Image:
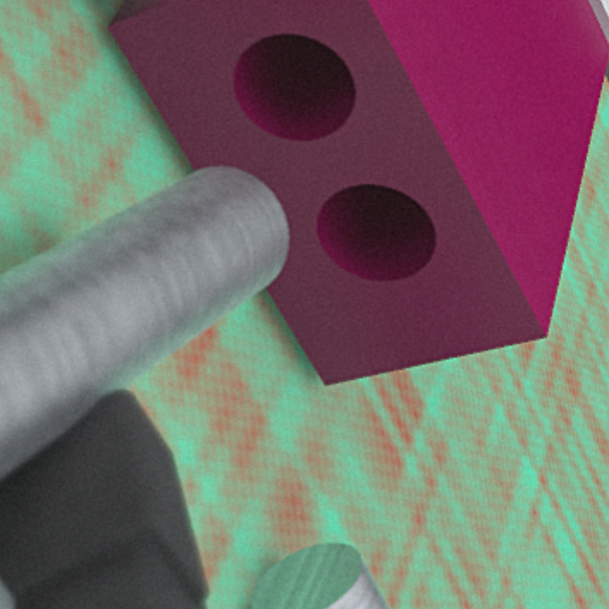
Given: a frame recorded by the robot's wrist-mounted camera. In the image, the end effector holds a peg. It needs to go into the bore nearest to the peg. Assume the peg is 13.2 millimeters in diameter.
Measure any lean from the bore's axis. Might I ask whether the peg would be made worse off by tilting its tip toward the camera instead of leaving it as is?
No

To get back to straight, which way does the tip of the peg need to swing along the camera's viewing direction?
Toward the camera
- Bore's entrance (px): (293, 88)
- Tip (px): (225, 232)
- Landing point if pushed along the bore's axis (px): (293, 88)
